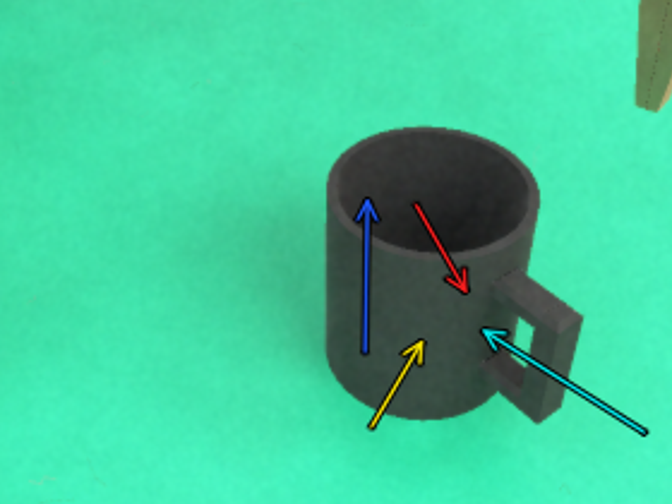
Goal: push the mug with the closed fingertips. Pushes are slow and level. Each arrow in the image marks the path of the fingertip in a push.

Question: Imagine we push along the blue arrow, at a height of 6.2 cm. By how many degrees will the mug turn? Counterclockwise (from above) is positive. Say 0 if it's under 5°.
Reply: -49
